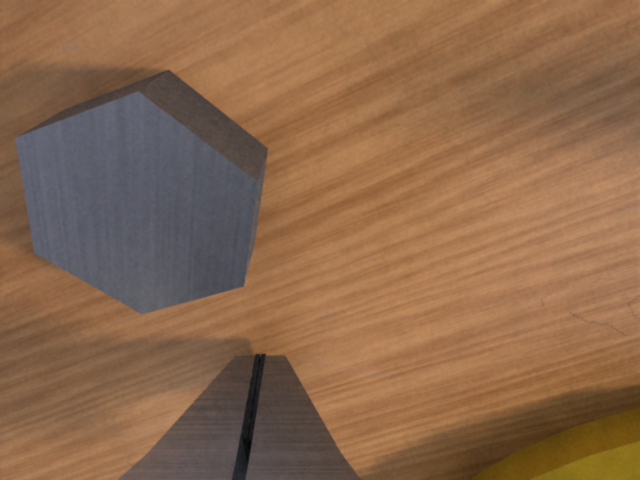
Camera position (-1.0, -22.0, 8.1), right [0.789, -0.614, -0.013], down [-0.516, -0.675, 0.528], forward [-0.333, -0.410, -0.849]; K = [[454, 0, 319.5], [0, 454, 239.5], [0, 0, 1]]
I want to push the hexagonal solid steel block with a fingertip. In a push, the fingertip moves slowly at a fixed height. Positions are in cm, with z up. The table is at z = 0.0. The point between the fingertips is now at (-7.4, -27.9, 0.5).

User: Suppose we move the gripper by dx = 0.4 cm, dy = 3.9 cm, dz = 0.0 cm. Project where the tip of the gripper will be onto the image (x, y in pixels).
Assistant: (154, 262)

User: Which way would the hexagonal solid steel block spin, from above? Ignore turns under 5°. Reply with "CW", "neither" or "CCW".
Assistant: CW
